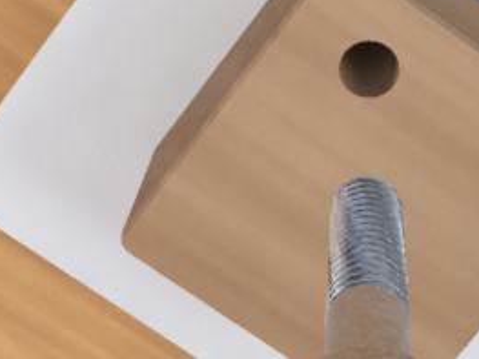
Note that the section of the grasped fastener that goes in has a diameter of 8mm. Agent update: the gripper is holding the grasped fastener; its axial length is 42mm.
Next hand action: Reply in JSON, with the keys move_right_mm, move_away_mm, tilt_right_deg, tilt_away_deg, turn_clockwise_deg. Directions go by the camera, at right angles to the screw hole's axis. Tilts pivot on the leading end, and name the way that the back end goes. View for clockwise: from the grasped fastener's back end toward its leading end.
{"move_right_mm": 0.3, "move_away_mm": 0.0, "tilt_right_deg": 0, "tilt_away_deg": 0, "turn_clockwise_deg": 0}
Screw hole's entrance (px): [369, 69]
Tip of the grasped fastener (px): [367, 206]
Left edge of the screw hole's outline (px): [338, 69]
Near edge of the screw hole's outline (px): [369, 40]
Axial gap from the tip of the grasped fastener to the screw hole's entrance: 38.6 mm
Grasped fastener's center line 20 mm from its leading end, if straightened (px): [366, 316]
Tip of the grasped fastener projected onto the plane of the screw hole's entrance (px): [367, 69]
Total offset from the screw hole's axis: 0.3 mm
